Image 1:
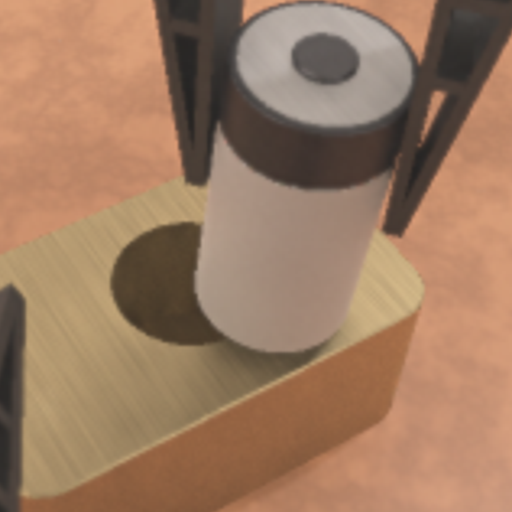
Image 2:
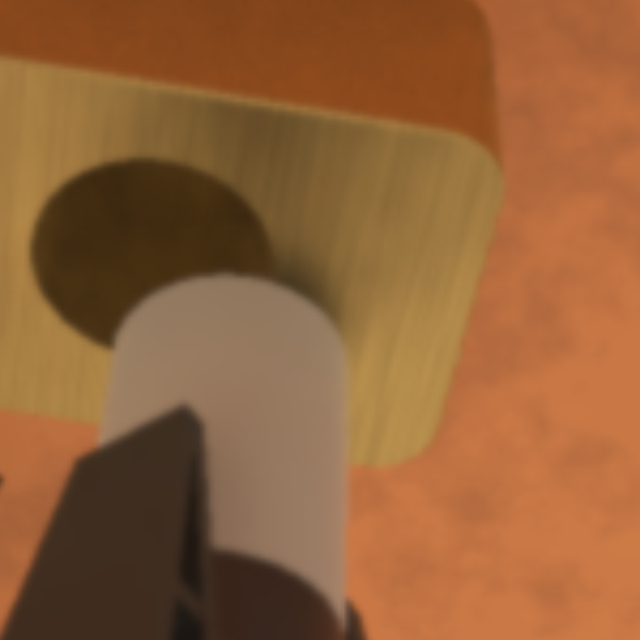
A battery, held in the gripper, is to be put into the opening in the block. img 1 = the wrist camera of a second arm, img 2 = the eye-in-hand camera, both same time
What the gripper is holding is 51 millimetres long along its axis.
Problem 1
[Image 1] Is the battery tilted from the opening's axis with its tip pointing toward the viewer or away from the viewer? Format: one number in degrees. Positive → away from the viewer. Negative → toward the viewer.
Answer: 1

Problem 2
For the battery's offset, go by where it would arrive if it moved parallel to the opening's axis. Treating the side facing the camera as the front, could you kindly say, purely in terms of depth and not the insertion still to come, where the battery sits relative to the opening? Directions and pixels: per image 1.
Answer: In front of it

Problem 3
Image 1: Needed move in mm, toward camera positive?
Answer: -2.1 mm

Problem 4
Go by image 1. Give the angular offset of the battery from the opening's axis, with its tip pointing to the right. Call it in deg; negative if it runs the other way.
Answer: -3

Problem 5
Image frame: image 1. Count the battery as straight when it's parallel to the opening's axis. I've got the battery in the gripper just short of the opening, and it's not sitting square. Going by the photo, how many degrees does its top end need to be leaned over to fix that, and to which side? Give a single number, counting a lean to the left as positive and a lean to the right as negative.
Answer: 3°

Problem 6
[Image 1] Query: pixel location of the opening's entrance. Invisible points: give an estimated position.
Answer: (188, 281)

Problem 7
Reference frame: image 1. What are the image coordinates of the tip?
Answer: (273, 288)

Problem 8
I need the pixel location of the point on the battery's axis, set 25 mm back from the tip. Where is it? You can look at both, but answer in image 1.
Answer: (295, 188)

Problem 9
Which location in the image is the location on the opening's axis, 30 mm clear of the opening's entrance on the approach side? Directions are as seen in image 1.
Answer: (194, 156)

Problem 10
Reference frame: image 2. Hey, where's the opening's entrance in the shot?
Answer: (152, 263)

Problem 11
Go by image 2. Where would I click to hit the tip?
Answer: (230, 364)

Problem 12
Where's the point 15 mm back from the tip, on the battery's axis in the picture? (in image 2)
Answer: (222, 460)

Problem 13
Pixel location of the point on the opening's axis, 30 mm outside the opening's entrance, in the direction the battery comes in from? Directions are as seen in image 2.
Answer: (114, 446)

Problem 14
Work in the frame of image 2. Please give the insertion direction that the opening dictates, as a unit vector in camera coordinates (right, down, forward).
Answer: [0.06, -0.59, 0.80]

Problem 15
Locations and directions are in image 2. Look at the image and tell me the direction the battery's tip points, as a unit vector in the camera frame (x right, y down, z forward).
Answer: [0.04, -0.64, 0.77]

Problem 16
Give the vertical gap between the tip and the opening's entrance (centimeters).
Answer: 0.26 cm

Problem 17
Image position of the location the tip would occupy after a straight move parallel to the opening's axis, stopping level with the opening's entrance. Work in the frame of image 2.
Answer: (232, 350)

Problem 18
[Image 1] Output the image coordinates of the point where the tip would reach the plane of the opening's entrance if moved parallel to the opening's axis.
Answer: (271, 298)
